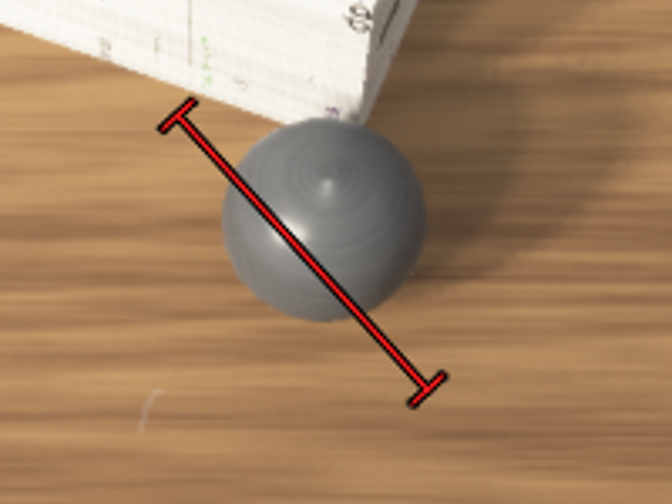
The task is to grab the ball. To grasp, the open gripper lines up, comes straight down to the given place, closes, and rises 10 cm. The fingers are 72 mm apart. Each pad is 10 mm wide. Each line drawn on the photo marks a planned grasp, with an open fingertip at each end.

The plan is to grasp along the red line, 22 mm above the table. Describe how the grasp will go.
It's held firmly, and lifts cleanly.
